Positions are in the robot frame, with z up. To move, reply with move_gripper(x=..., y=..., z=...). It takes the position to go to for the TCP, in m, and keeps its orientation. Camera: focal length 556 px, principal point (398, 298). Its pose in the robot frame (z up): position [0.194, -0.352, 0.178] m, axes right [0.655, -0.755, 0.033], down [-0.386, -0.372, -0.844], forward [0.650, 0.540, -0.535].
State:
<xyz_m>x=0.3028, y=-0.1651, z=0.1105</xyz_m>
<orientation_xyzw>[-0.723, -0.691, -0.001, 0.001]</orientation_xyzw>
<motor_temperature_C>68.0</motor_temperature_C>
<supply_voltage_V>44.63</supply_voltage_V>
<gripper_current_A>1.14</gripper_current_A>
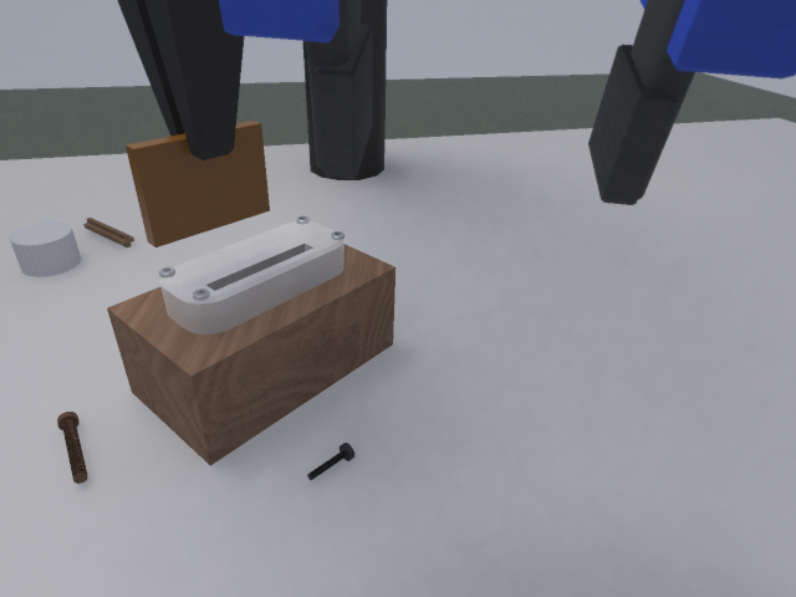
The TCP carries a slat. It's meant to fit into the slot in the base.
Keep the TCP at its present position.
move_gripper(x=0.3028, y=-0.1651, z=0.1105)
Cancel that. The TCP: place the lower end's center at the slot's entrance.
move_gripper(x=0.3157, y=-0.1778, z=0.0924)
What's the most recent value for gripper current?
1.14 A
